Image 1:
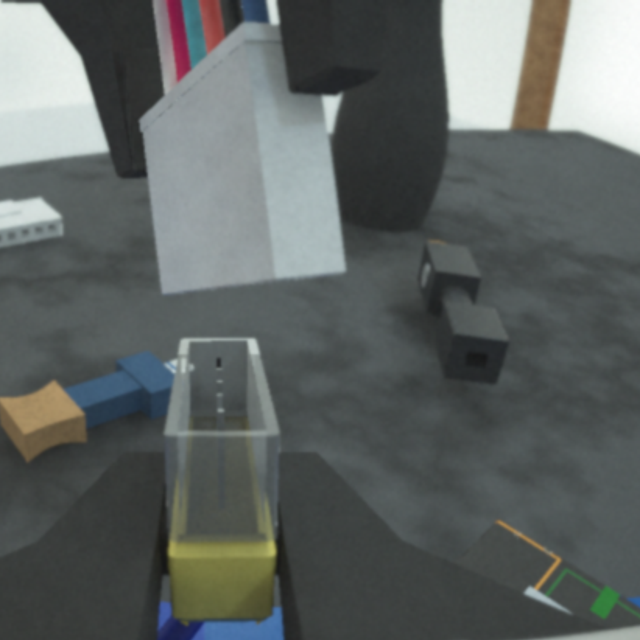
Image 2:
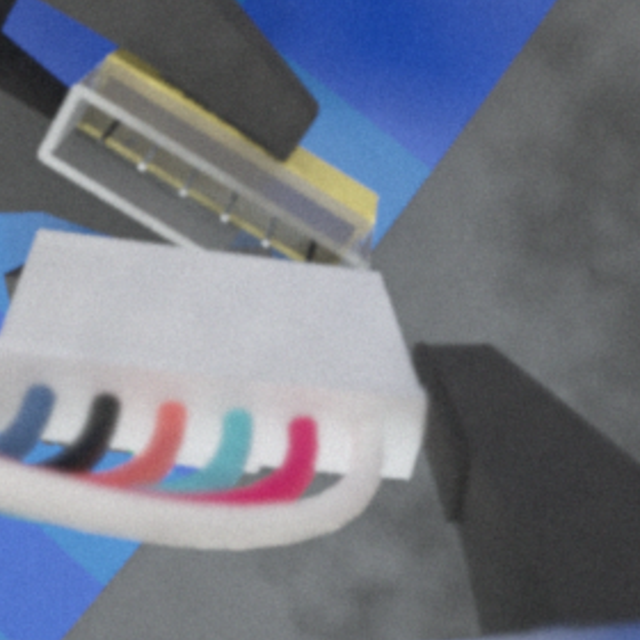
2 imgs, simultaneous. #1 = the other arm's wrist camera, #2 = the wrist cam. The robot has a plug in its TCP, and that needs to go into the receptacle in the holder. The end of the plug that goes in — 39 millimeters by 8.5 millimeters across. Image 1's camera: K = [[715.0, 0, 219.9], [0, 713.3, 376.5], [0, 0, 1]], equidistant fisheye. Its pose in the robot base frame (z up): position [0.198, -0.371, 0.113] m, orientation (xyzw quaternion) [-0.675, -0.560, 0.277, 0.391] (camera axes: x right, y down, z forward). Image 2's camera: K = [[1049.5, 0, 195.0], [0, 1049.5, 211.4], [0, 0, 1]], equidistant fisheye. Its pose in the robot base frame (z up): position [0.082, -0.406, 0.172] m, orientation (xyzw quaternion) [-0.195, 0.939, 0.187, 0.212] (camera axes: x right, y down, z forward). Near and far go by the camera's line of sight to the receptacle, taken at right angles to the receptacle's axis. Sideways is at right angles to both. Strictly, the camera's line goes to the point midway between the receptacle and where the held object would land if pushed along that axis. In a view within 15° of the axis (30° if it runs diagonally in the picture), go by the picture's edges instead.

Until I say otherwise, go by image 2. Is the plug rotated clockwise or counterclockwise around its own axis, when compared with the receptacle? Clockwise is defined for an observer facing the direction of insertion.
Counterclockwise

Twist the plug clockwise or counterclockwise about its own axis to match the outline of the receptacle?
Clockwise

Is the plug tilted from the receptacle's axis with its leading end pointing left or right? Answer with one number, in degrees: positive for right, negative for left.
-10

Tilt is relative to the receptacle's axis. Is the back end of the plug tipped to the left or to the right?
right

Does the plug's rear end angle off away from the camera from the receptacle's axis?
No

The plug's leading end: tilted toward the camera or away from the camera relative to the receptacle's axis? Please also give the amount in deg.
Away, 6°

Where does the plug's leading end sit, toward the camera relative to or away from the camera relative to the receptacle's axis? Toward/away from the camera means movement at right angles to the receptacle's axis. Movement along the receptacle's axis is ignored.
Away

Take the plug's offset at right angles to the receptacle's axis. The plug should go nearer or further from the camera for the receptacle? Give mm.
Nearer, 3.0 mm.

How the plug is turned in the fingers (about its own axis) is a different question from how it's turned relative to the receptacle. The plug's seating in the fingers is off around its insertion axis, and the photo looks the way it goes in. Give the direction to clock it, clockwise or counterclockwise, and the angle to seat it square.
counterclockwise, 8°

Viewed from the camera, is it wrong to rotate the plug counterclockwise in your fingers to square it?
No

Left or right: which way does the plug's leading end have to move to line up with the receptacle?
Left

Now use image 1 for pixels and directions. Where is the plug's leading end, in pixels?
(238, 286)

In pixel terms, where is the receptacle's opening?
(219, 376)

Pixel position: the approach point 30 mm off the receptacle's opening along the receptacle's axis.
(219, 136)

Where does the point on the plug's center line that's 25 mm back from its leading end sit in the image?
(215, 100)

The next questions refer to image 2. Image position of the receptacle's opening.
(201, 210)

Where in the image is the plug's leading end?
(205, 284)

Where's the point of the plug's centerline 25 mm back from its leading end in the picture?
(205, 401)

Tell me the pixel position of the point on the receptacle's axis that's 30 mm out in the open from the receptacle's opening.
(138, 328)

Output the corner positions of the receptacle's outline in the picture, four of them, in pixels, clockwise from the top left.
(80, 95), (357, 266), (317, 319), (48, 154)

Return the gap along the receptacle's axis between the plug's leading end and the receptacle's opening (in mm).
10.9 mm

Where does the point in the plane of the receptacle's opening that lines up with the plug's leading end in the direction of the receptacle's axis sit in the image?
(223, 244)

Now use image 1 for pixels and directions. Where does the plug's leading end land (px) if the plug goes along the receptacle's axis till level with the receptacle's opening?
(238, 366)
